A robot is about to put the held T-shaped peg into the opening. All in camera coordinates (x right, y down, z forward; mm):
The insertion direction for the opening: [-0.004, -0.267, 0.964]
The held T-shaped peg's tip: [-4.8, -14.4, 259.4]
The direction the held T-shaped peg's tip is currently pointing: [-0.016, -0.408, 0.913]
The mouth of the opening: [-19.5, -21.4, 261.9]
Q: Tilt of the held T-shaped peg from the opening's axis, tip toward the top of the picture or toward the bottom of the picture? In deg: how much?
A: up, 9°
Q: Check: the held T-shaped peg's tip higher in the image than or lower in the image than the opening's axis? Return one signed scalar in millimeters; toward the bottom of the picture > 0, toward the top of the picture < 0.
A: 6
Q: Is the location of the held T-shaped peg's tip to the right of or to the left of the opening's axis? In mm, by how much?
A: right, 15 mm
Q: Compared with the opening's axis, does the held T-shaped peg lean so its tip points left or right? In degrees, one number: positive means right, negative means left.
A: -1
